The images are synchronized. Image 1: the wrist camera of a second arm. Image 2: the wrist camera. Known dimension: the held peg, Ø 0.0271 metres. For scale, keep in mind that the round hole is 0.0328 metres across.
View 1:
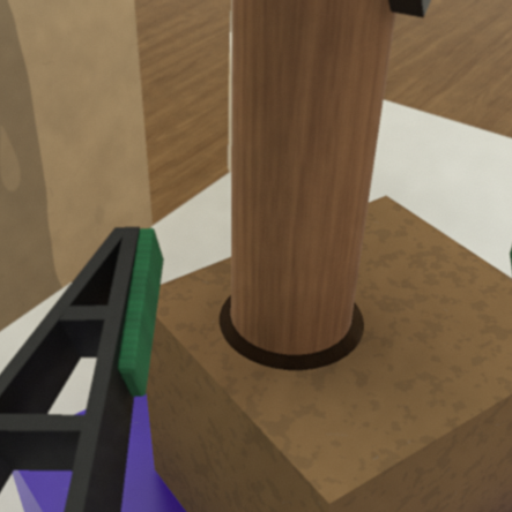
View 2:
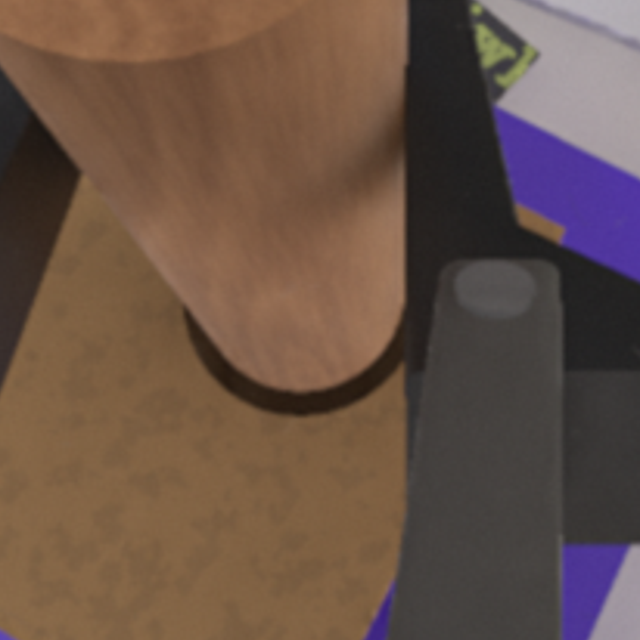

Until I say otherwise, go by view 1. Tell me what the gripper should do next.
It's lined up and straight, so push it straight in.
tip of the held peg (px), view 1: (291,313)
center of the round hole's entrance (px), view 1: (291,319)
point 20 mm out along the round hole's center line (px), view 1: (296,247)
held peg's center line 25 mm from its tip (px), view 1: (298,219)
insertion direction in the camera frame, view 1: [-0.02, 0.73, 0.68]
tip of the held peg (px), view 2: (303,286)
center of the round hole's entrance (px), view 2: (303,291)
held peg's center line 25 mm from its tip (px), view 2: (289,245)
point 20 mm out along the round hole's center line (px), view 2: (293,259)
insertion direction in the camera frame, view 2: [0.00, 0.41, 0.91]
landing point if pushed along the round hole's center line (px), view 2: (304,289)
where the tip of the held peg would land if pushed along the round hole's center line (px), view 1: (290,320)
